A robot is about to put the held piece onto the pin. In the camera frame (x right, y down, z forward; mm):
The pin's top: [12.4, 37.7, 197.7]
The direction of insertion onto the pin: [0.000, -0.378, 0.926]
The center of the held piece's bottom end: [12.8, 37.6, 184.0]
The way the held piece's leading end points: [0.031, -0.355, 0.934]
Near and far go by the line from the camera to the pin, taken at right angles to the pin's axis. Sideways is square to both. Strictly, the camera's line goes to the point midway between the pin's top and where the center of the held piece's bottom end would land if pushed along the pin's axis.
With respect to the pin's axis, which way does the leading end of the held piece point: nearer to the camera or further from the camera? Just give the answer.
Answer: further
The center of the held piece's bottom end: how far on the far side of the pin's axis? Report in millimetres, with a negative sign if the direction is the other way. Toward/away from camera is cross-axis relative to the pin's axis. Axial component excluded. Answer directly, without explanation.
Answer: -5.2
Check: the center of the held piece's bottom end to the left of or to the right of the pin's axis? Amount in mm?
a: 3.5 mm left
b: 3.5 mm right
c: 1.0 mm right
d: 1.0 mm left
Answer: c
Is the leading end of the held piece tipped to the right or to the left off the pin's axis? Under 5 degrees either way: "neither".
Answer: neither
